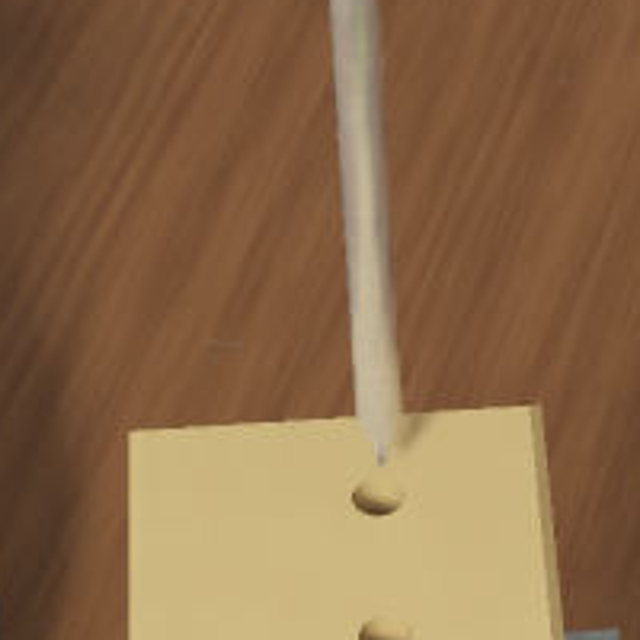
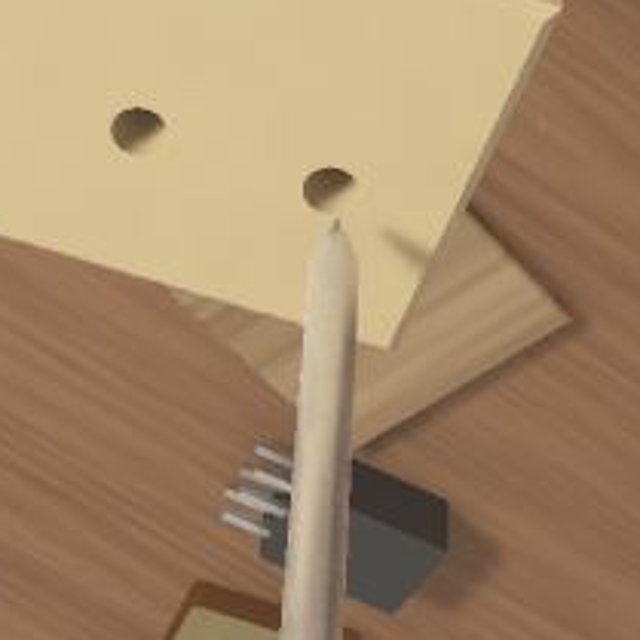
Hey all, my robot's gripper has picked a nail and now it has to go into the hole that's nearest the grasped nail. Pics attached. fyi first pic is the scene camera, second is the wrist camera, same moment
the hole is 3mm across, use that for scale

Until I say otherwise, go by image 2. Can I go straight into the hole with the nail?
Yes. It's lined up and straight, so slide it straight in.
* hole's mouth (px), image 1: [378, 497]
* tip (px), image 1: [382, 463]
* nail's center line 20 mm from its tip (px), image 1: [366, 198]
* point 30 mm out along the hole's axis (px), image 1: [354, 91]
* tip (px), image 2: [337, 222]
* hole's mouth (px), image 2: [330, 190]
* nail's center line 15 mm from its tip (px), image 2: [325, 416]
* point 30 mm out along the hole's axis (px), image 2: [301, 616]
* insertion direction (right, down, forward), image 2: [0.05, -0.61, 0.79]
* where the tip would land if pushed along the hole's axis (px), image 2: [339, 198]
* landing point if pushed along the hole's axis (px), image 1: [383, 489]

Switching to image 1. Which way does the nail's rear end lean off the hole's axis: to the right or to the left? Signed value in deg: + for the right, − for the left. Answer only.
0
